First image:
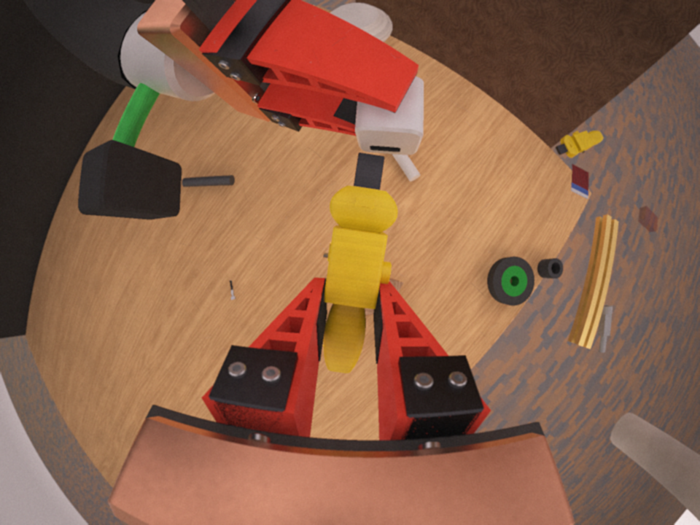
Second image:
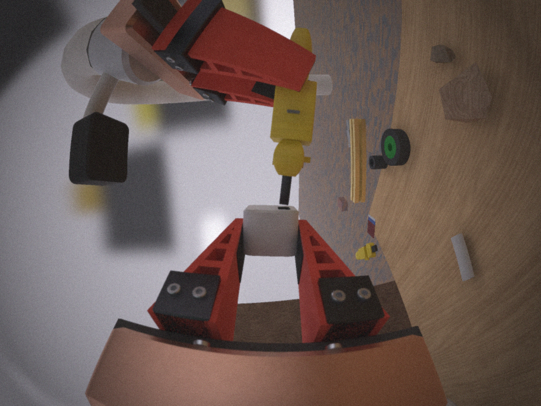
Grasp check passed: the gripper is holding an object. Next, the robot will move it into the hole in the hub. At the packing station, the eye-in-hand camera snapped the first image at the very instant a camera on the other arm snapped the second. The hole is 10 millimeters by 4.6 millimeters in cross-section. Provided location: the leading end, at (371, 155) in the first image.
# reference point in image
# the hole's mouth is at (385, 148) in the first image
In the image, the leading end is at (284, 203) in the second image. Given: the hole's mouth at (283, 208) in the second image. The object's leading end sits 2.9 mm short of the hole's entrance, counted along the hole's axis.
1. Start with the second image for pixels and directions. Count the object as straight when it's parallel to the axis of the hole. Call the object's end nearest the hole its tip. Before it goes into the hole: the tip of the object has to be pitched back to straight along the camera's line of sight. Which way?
Toward the lens
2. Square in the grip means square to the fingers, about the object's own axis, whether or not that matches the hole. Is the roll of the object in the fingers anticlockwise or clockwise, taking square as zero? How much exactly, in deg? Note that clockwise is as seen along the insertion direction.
0°
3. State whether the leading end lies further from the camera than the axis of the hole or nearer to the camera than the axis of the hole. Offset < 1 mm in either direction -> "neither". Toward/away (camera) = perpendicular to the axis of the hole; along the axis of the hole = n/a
nearer
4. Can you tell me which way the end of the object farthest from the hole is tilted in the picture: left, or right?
Right
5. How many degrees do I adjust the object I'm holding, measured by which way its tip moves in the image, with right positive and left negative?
5°
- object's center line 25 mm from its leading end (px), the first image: (361, 222)
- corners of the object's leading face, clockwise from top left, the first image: (359, 152), (384, 156), (383, 158), (358, 154)
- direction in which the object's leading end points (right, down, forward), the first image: [0.14, -0.97, -0.18]
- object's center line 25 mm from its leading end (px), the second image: (290, 147)
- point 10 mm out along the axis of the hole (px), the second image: (284, 187)
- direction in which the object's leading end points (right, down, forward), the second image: [-0.11, 0.98, 0.17]
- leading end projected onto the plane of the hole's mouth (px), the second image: (284, 209)
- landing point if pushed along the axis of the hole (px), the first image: (371, 147)
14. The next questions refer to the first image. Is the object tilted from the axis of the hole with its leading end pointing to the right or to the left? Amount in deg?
4° right
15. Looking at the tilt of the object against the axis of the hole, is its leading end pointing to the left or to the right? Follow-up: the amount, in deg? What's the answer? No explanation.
4° right
